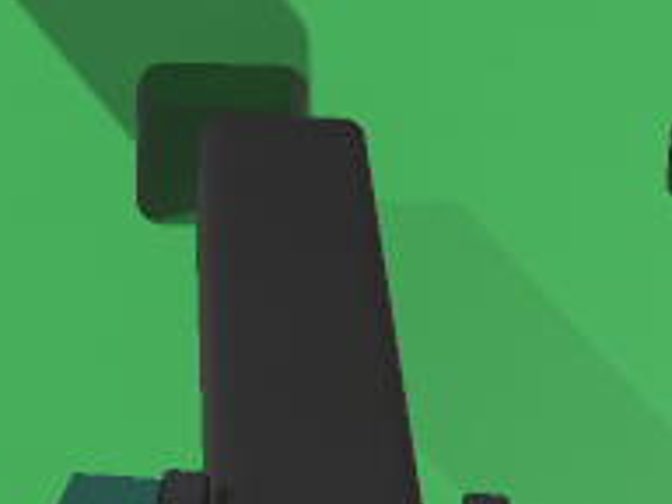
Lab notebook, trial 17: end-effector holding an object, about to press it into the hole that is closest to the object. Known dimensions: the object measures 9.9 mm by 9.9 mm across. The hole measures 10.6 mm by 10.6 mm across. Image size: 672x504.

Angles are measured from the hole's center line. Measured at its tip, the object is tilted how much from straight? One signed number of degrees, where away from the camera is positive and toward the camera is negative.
-10°
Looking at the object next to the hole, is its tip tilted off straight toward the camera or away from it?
Its tip is tilted off toward the camera.
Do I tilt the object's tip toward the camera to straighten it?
No.
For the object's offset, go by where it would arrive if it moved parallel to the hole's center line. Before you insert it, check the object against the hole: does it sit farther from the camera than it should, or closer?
Farther
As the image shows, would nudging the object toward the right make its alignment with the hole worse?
Yes
